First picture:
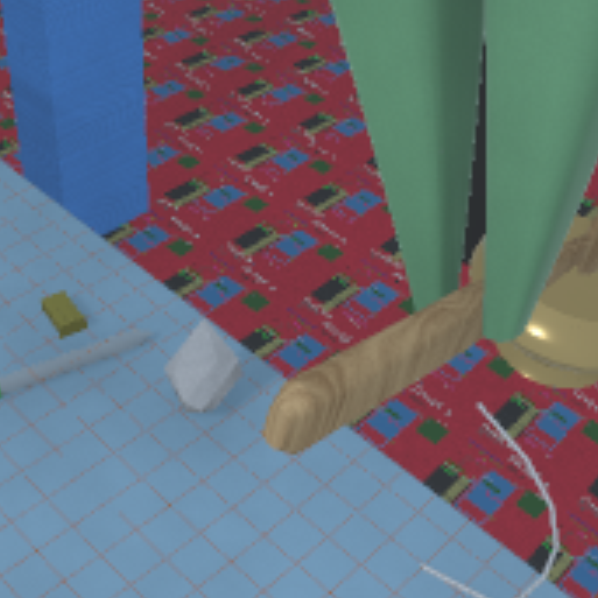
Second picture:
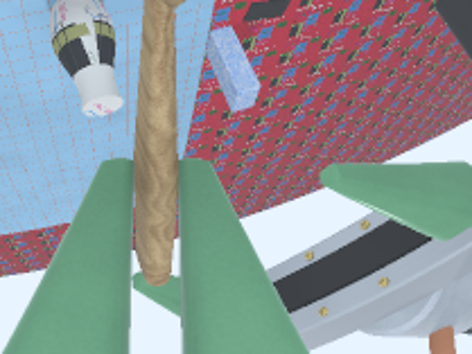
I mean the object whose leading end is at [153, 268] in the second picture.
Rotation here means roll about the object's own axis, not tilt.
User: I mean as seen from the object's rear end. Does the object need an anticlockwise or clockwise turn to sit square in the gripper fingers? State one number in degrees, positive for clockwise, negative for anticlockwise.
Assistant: 18
